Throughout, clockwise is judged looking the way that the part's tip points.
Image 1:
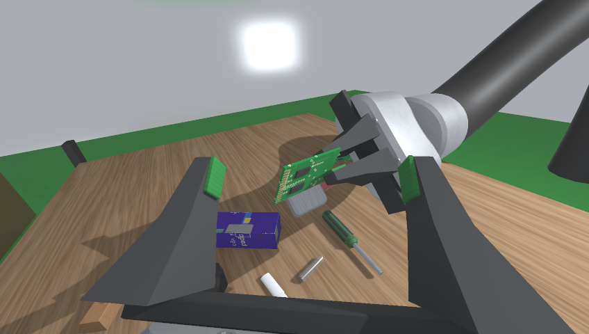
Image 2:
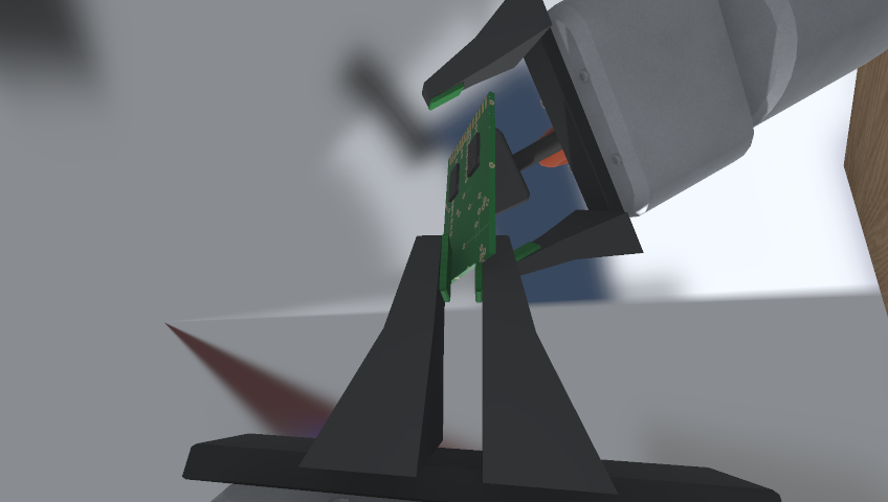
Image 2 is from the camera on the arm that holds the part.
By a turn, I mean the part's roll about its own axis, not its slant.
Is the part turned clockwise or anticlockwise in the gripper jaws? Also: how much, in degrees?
clockwise, 26 deg
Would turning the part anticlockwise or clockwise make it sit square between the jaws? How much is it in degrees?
anticlockwise, 26 deg
